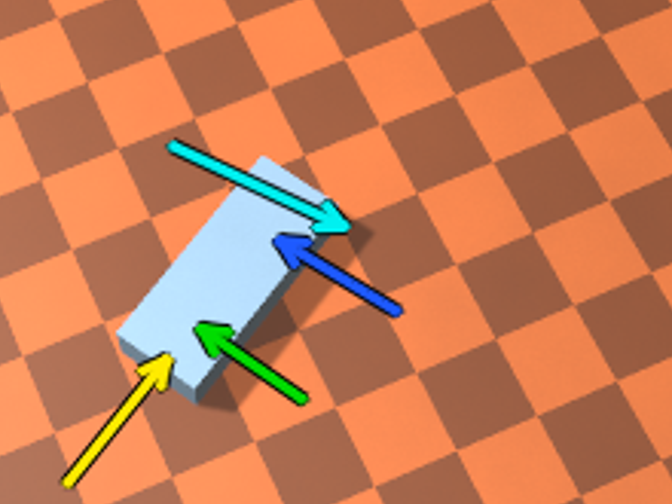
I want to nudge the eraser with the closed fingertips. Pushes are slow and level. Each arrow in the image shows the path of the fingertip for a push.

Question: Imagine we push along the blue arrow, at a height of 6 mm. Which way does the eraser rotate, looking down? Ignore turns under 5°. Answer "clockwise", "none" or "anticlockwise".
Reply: anticlockwise
